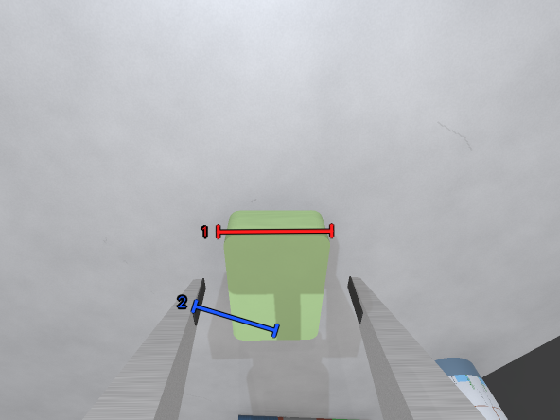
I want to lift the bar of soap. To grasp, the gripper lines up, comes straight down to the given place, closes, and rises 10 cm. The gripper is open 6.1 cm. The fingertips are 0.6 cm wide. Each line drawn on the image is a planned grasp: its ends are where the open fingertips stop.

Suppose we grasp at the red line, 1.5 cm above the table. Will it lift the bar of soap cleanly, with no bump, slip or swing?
Yes
